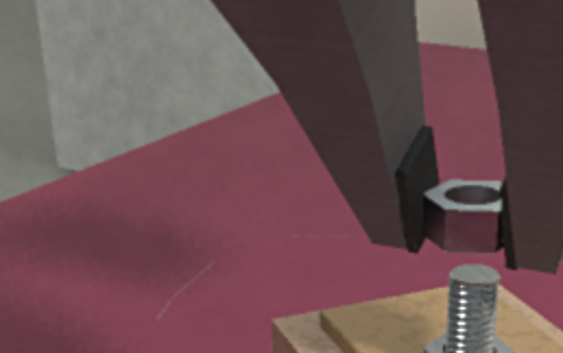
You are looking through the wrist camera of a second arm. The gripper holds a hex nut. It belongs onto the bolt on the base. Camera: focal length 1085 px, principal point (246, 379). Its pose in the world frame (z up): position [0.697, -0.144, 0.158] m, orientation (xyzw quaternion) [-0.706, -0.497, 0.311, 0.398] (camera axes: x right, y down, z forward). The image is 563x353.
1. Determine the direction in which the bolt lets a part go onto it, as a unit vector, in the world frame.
[0.00, 0.00, -1.00]
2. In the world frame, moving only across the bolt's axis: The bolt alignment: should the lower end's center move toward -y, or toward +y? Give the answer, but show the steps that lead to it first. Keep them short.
Move to the right ≈ 0.9 mm, along [0.50, 0.87, 0.00]
Move away from the viewer ≈ 2.3 mm, along [-0.87, 0.50, 0.00]
y: 0.9 × 0.87 + 2.3 × 0.5 = 1.9 mm
Answer: +y
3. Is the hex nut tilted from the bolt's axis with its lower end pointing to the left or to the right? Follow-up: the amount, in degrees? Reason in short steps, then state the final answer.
Lower end at (470, 237)
10 mm back along its center line: (474, 174)
If it were straight, that would be at (474, 174)
The difference has a component of 0.0 px to the left
At about 6.92 px/mm, that's 0.0 / 6.92 = 0.0 mm
Its top leans asin(0.0 / 10) = 0° that way
Answer: 0°
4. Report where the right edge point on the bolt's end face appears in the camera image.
(499, 274)
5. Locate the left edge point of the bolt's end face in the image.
(449, 272)
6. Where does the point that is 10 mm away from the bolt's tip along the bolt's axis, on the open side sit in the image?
(478, 213)
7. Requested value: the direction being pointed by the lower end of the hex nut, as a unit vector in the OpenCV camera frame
[0.04, 0.87, 0.49]
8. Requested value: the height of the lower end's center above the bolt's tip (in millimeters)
7.0 mm
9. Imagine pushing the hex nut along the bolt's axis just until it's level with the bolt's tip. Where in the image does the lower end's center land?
(468, 279)
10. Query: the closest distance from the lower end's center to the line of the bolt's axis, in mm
2.5 mm
